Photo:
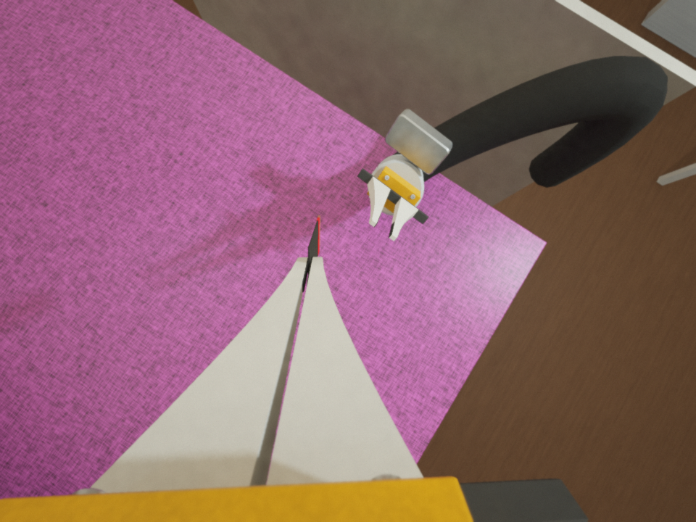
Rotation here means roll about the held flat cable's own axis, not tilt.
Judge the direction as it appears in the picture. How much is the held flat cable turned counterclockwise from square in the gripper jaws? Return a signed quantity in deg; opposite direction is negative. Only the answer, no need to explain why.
-3

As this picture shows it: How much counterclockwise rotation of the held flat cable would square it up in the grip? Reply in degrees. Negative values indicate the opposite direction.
3
